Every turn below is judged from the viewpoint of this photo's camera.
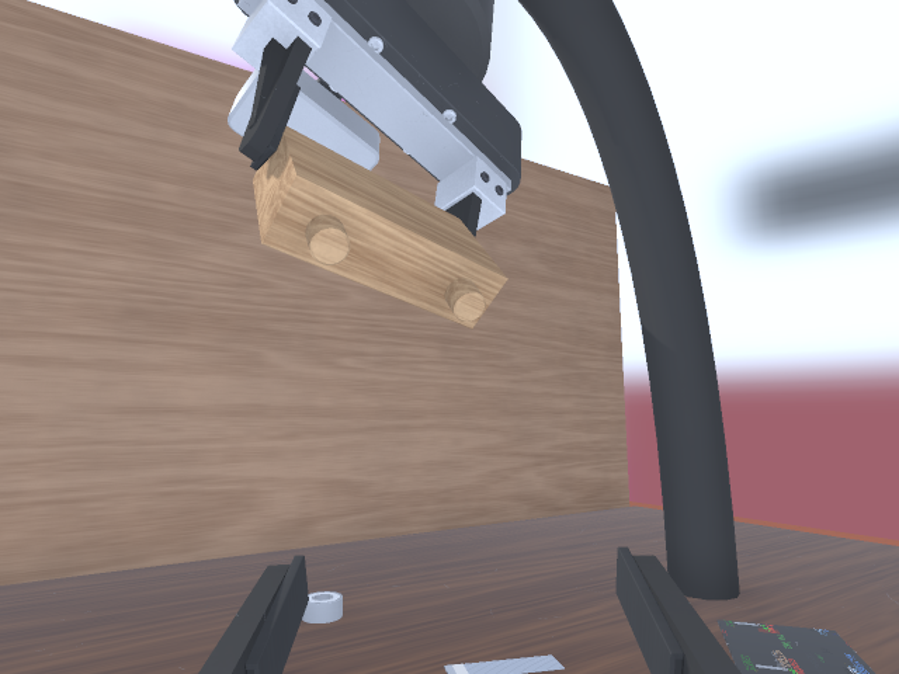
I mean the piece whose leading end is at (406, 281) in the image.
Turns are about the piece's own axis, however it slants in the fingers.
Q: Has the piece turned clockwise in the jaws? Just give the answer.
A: no
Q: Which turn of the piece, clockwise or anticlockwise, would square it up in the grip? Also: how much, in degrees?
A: clockwise, 10°
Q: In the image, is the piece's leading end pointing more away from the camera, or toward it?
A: toward
